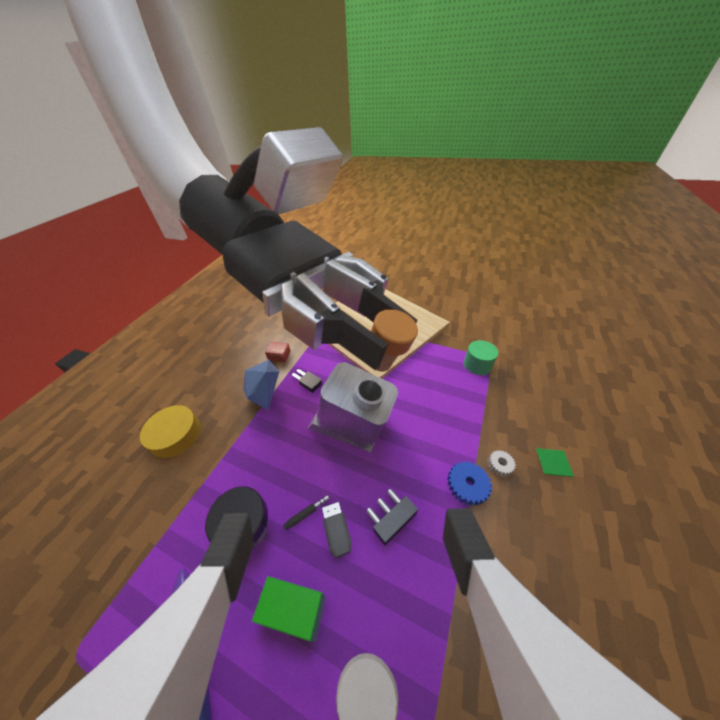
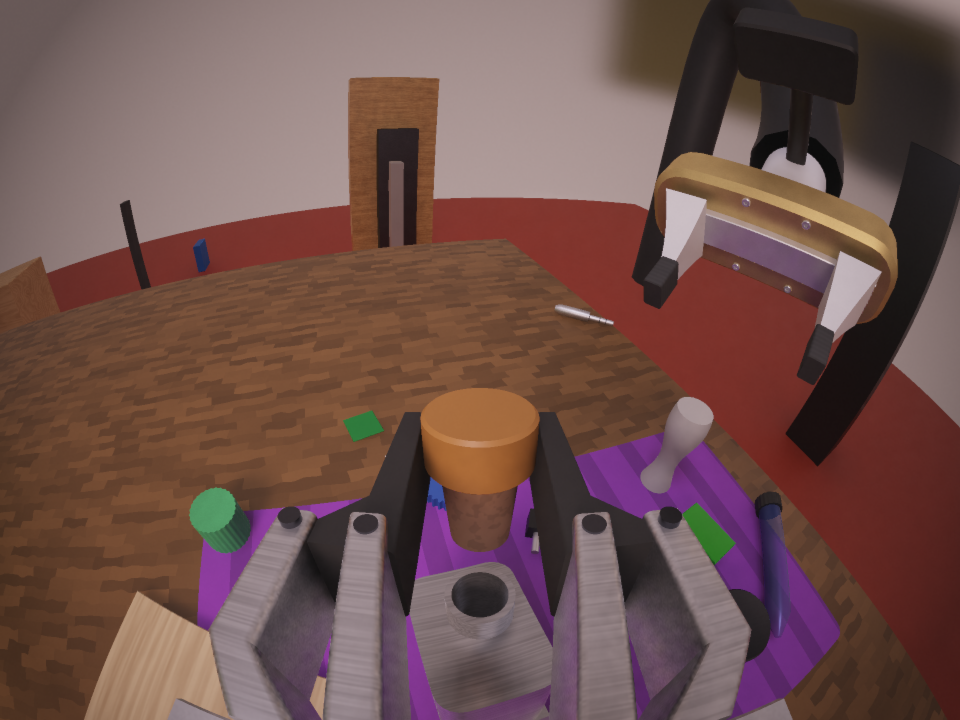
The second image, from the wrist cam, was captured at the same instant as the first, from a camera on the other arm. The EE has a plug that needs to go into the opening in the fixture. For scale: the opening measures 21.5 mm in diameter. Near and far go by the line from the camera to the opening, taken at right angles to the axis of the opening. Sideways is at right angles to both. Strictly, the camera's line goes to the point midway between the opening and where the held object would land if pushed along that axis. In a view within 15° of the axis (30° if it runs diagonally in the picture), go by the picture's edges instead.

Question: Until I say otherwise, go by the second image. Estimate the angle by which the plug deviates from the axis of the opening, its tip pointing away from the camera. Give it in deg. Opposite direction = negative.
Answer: -2
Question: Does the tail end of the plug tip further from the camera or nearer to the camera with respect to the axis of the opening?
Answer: further
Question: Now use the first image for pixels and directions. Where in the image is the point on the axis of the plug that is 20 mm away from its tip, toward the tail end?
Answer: (387, 345)
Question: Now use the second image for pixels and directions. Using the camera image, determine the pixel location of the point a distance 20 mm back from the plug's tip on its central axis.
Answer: (479, 480)
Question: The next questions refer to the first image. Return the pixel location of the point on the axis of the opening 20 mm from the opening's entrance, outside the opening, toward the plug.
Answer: (375, 377)
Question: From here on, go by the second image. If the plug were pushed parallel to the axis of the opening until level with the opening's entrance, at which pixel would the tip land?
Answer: (479, 597)
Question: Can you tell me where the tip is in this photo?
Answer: (479, 530)
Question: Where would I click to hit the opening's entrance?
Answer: (480, 593)
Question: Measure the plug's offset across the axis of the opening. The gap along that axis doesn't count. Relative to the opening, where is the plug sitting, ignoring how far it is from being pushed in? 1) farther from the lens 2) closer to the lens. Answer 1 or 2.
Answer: 2
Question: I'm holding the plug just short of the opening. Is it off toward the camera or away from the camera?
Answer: It's off toward the camera.
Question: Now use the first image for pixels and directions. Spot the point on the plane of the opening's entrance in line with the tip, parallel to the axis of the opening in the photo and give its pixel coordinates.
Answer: (368, 389)
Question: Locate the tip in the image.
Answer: (379, 362)
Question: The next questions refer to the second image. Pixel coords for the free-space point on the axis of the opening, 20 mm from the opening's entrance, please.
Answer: (480, 563)
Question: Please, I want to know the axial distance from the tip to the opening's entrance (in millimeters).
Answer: 39.2 mm
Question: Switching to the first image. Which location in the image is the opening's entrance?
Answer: (370, 390)
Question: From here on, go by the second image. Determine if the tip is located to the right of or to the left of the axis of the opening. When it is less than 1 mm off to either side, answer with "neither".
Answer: neither
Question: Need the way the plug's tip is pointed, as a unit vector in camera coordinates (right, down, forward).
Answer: [0.00, 0.93, 0.36]
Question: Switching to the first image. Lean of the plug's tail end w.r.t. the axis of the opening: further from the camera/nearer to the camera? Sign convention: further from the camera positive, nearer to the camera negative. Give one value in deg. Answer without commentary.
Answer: -1
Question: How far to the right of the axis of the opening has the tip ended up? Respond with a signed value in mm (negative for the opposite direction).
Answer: -1.6
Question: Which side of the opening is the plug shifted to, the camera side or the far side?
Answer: The far side, 0.6 mm.
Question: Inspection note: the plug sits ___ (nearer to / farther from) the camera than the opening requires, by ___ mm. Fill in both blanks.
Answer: Farther from, 0.6 mm
